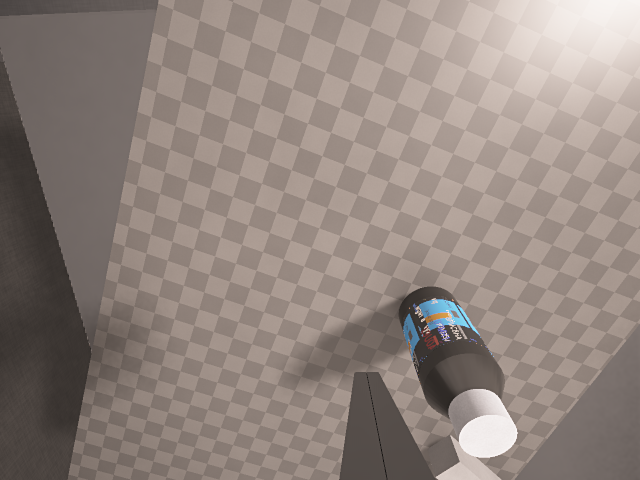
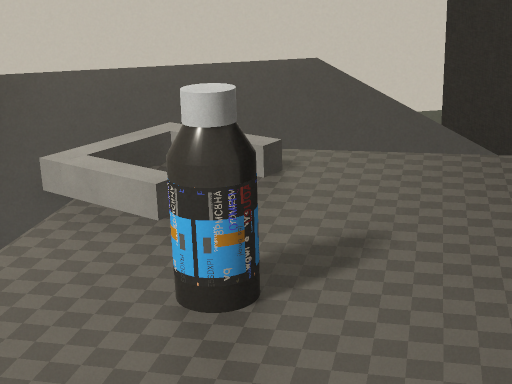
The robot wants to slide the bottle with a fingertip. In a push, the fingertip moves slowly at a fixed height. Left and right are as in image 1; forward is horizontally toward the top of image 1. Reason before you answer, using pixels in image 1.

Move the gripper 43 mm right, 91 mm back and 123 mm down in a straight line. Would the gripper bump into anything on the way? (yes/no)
Path of the gripper's tip: [365, 388] to [404, 364]
Height above the table: 163 mm to 40 mm
After 141 mm, a finger hits the bottle at [423, 387].
Answer: yes
